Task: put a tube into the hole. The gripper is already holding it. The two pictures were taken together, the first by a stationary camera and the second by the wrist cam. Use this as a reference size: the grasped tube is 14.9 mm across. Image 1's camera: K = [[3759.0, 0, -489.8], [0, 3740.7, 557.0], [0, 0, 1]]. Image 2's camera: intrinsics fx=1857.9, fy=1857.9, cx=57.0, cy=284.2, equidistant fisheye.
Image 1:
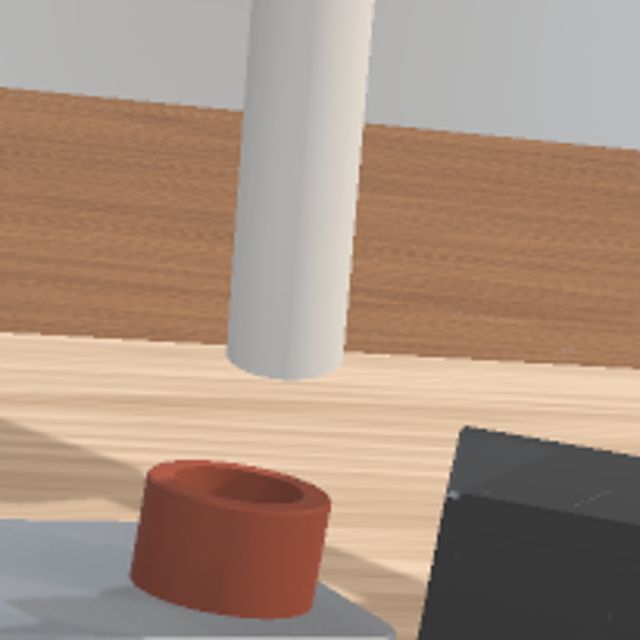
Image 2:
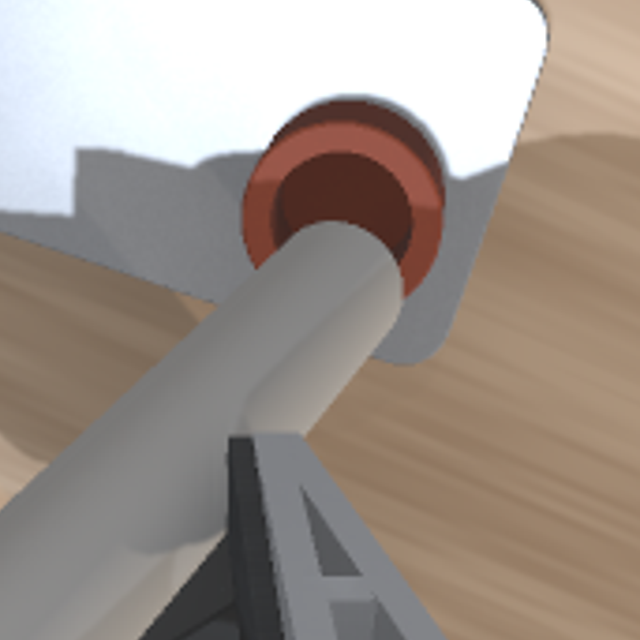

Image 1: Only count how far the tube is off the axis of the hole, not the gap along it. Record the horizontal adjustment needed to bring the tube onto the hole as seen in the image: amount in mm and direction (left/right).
2.8 mm left

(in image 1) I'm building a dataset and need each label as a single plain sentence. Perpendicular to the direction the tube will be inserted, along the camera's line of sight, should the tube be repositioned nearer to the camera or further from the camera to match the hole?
It should be repositioned further from the camera.

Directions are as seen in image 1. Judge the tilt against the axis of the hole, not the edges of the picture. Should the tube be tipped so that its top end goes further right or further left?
right

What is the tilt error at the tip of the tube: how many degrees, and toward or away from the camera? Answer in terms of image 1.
13° away from the camera

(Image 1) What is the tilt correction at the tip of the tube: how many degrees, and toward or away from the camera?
13° toward the camera

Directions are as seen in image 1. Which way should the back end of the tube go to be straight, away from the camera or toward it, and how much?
Away from the camera, 13 degrees.
